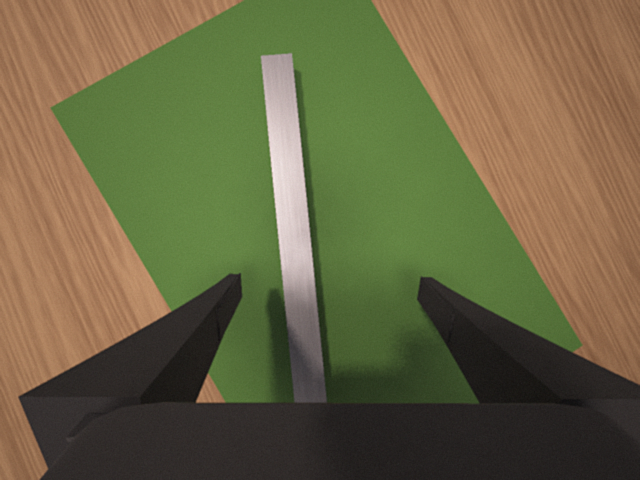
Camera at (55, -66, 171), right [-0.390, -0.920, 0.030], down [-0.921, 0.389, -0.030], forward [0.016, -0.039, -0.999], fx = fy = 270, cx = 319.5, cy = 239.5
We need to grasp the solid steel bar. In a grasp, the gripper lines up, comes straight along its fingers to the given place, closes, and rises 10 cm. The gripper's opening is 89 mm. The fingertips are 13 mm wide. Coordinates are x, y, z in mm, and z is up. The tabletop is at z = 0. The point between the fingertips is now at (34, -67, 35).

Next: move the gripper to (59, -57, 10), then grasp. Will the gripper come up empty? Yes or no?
No

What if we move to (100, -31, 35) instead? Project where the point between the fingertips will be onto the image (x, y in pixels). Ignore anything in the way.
(212, 194)

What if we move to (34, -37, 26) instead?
(277, 306)

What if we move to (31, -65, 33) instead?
(327, 293)
